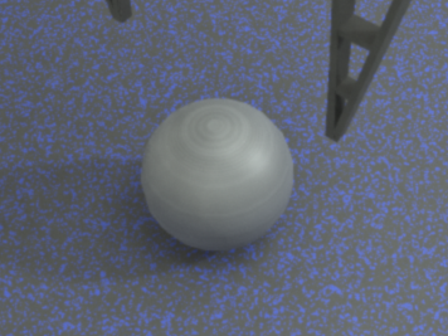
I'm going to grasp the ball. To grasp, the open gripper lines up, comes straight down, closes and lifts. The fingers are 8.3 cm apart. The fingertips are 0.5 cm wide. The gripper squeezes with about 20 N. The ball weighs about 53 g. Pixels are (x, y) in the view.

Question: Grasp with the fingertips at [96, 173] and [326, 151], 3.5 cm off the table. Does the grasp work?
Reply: Yes.
